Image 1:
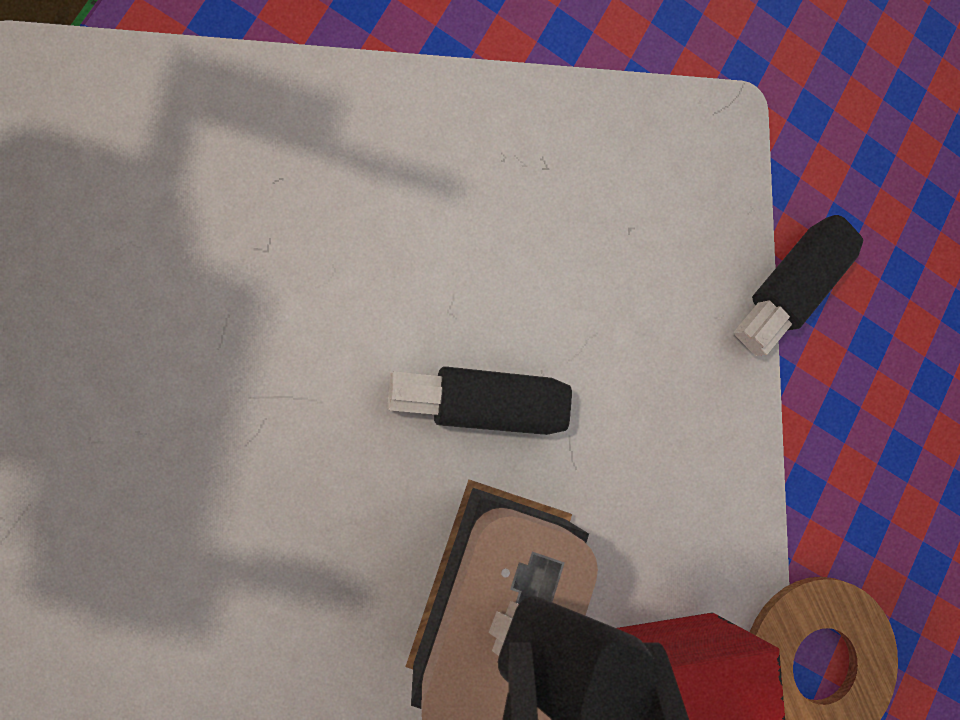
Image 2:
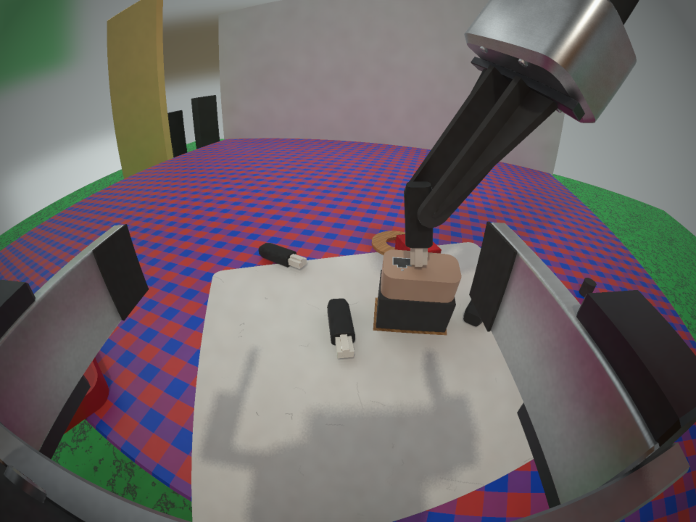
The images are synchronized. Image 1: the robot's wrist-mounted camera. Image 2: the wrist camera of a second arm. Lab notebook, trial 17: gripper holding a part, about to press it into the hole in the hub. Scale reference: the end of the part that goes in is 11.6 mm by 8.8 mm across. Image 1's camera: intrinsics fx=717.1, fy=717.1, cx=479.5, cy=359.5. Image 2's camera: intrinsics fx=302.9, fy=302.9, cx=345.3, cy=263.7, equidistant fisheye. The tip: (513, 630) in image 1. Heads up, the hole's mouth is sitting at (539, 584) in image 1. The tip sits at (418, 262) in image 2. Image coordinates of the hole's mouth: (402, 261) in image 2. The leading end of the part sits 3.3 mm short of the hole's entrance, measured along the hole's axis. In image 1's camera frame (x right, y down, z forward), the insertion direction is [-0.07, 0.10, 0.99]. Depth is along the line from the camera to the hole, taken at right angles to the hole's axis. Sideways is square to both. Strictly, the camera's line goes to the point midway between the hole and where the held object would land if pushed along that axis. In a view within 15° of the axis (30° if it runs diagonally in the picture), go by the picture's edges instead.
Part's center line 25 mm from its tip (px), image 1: (551, 653)
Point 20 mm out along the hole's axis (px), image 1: (554, 604)
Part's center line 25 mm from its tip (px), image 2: (419, 229)
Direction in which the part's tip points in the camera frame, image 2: [0.12, 0.83, 0.54]
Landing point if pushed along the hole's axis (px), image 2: (418, 266)
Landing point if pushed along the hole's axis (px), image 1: (511, 626)

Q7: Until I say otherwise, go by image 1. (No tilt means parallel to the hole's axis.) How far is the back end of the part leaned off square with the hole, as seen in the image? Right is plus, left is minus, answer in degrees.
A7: 11°

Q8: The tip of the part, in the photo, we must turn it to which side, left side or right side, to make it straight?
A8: right

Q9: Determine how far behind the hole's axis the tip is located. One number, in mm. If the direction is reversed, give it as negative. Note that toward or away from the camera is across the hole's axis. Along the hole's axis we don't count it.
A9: +4.9

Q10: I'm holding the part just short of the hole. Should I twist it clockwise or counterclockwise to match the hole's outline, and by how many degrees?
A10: Counterclockwise, 5 degrees.

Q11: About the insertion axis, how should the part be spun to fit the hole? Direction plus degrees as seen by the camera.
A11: CCW 5°

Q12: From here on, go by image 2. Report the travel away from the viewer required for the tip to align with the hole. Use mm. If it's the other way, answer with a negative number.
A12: +1.3

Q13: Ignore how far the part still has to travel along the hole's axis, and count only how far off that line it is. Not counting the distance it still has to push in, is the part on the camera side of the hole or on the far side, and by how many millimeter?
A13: On the camera side, 1.3 mm.

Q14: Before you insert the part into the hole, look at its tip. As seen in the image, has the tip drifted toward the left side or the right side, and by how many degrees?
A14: The right side, 9 degrees

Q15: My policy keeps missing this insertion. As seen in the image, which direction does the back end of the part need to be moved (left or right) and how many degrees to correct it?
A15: Right, 9 degrees
